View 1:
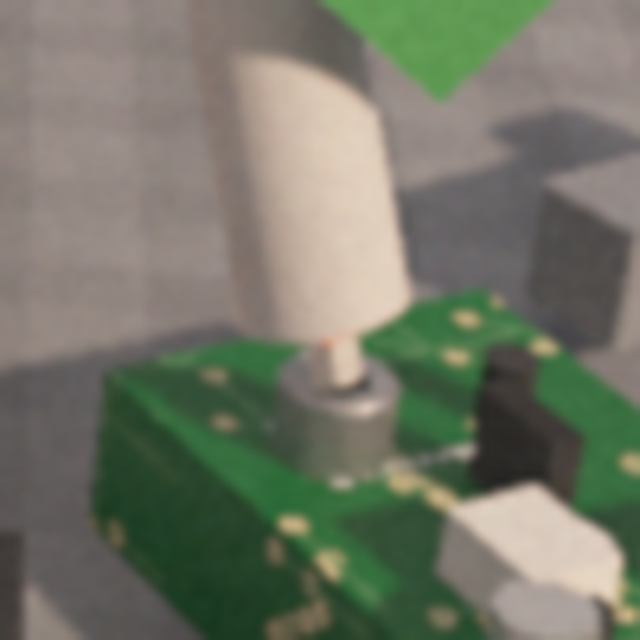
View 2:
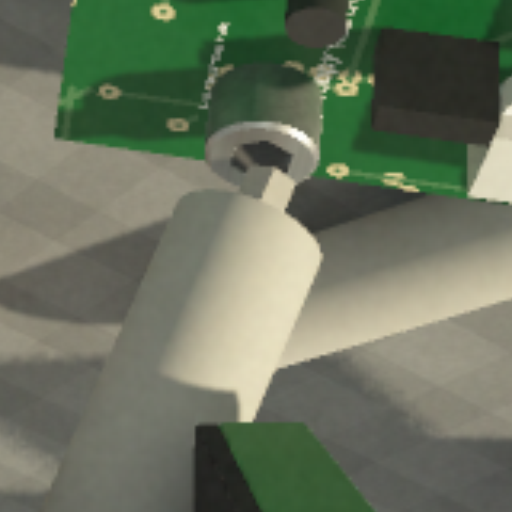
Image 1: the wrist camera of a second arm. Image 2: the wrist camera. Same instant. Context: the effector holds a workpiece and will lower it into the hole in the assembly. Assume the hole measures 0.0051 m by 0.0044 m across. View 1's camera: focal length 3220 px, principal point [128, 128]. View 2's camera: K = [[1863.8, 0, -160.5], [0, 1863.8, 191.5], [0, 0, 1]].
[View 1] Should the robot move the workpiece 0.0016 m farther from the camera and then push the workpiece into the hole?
Not yet. Swing the workpiece's back end 17° right and 6° closer to the camera, pivoting on its tip. Then make that move, and slide it straight in.
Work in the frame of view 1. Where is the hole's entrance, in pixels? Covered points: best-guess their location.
[339, 376]
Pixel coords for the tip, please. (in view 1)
[335, 377]
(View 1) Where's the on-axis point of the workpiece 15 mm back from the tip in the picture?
[302, 186]
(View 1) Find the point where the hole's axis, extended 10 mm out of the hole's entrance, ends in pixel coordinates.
[357, 257]
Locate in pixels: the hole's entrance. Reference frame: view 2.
[260, 160]
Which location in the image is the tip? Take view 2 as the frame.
[271, 178]
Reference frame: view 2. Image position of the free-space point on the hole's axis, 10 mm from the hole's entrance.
[252, 263]
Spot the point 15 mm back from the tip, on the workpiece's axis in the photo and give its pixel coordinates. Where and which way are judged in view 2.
[202, 337]
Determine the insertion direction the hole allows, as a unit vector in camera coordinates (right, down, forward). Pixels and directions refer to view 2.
[0.19, -0.80, 0.56]
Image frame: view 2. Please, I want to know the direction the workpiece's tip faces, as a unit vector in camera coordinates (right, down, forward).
[0.44, -0.82, 0.37]
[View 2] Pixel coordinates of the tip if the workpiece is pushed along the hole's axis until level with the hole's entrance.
[271, 170]
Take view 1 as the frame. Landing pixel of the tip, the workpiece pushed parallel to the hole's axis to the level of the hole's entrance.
[334, 386]
